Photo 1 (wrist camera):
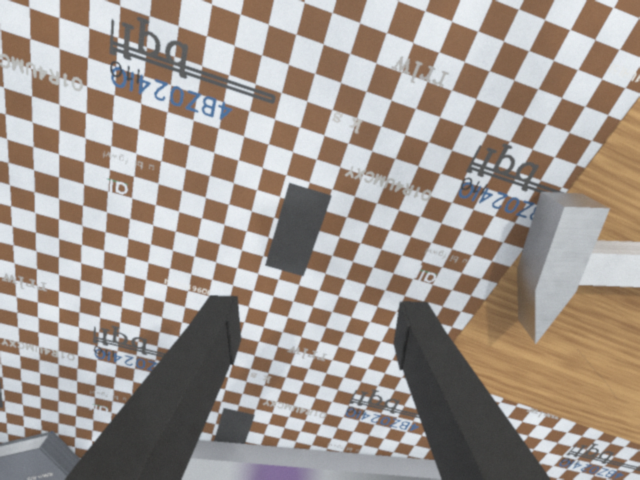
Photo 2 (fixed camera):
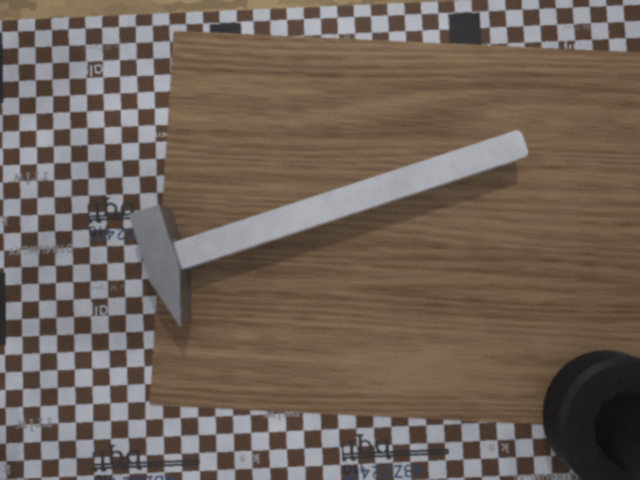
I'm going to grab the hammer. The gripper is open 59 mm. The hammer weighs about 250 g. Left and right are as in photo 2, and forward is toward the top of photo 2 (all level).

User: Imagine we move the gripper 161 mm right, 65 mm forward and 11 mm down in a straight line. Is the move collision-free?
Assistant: Yes
